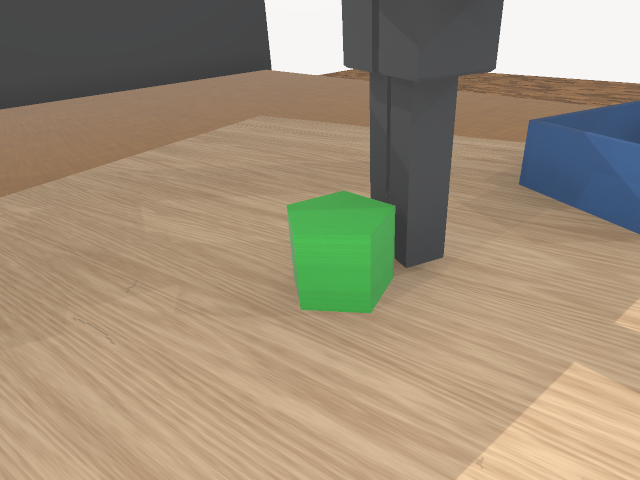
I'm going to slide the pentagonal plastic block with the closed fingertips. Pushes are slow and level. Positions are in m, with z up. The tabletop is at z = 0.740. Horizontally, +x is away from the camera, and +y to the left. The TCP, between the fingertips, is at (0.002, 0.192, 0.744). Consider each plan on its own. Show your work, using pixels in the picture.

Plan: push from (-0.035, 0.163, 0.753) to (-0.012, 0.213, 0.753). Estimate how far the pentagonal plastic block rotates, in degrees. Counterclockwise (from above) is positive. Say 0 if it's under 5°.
Center of mass: (339, 250)
Path: (504, 273) to (358, 248)
Looking along the push, its line passes 0.008 m right of the center of mass.
Pushing on the right turns it counterclockwise.
Answer: 49

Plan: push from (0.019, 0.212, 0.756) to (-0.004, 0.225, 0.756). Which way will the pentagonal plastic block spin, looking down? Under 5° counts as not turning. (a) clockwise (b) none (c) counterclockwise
Center of mass: (339, 250)
Path: (355, 210) to (328, 235)
Looking along the push, its line passes 0.010 m right of the center of mass.
Pushing on the right turns it counterclockwise.
Answer: c

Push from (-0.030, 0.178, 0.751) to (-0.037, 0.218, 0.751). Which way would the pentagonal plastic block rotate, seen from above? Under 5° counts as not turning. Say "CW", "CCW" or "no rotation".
Center of mass: (339, 250)
Path: (457, 274) to (351, 289)
Looking along the push, its line passes 0.020 m left of the center of mass.
Pushing on the left turns it clockwise.
Answer: CW

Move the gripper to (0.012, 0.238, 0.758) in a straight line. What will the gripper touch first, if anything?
Path of the gripper's tip: (405, 248) to (297, 215)
Height above the table: 0.004 m to 0.018 m
After 0.006 m, a finger hits the pentagonal plastic block at (393, 205).
Answer: The pentagonal plastic block
